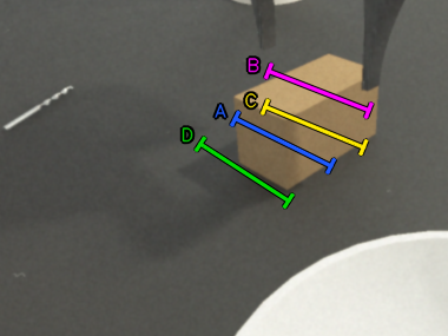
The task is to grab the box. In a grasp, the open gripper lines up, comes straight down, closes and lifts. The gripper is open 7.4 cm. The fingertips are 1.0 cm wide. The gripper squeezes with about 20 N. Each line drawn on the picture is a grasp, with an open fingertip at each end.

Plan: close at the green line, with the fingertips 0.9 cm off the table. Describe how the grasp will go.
The fingers miss it, and close on air.
